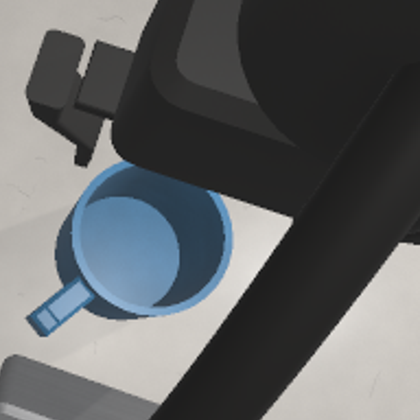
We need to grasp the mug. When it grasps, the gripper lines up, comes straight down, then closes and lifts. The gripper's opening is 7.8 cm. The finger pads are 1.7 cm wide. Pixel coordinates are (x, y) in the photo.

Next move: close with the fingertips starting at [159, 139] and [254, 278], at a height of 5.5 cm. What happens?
It slips out as the fingers close.
